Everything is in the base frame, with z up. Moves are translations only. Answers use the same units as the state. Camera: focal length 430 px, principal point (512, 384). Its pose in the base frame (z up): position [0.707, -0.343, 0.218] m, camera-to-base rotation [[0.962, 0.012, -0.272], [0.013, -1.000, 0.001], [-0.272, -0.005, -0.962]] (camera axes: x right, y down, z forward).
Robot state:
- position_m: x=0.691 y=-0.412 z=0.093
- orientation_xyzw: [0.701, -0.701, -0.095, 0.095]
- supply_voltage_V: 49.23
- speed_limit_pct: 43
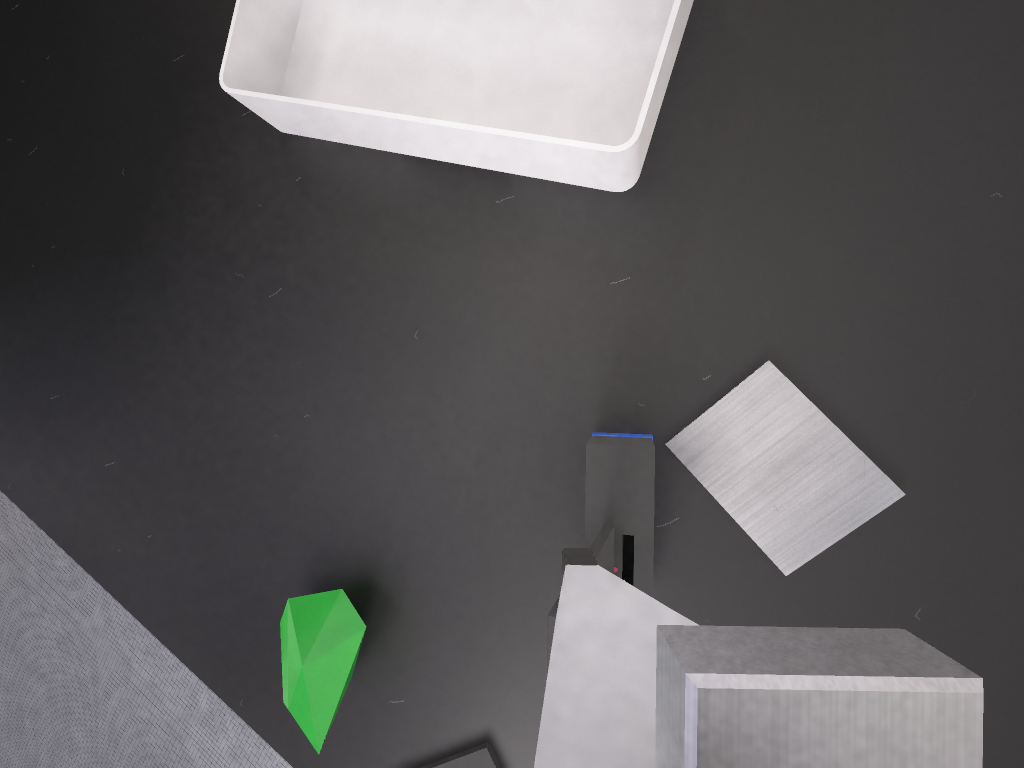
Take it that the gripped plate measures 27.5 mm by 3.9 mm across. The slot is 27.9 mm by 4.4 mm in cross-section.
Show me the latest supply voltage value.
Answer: 49.23 V
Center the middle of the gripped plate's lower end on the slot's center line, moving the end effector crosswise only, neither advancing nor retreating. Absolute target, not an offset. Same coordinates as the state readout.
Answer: x=0.698 y=-0.416 z=0.093
